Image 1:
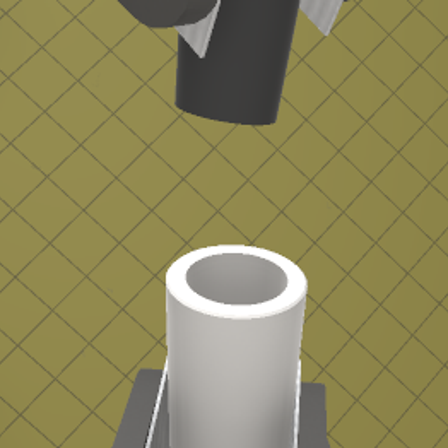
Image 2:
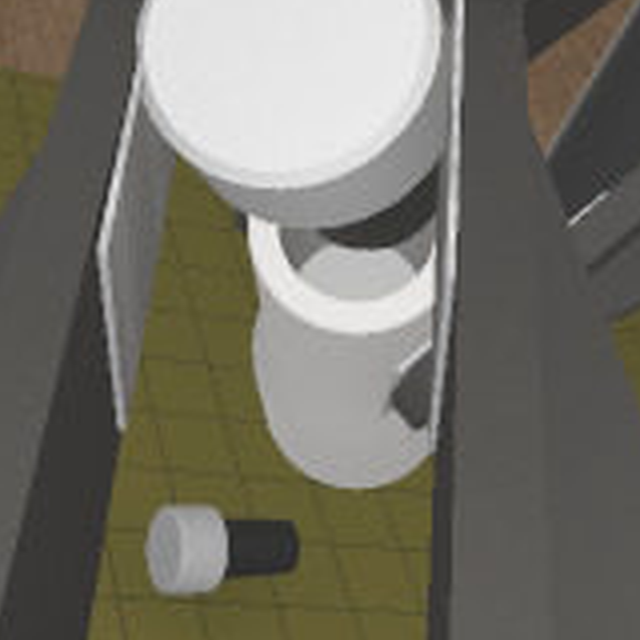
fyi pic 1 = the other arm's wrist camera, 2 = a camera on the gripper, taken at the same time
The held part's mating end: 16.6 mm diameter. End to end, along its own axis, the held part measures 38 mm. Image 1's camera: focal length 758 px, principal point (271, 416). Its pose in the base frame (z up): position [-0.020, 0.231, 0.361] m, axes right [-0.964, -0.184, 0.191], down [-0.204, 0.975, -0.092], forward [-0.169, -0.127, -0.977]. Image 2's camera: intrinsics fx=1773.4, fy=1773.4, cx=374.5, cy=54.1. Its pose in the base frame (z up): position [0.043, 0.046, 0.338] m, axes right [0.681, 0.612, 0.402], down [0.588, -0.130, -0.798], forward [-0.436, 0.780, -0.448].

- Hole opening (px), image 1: (236, 277)
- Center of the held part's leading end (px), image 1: (225, 112)
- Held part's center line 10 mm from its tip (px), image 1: (235, 37)
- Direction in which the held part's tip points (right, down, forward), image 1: [-0.16, 0.84, 0.52]
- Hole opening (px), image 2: (357, 224)
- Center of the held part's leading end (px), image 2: (369, 172)
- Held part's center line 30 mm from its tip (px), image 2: (306, 70)
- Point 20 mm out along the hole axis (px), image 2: (358, 167)
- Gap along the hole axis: 27 mm
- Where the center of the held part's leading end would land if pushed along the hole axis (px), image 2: (367, 248)
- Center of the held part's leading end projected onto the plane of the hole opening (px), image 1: (221, 273)
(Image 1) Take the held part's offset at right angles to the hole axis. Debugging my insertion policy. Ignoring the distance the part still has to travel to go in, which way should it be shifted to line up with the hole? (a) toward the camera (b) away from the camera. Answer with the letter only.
a
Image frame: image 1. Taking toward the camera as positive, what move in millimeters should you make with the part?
1 mm
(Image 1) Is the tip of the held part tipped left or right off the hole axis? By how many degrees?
Left, 6 degrees
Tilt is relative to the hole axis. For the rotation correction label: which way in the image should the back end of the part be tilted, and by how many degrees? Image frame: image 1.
Left, 6°
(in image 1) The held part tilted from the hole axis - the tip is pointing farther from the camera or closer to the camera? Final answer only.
Closer
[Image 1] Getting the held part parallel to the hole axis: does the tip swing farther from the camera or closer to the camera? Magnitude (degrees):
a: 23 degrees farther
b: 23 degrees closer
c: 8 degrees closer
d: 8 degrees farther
d
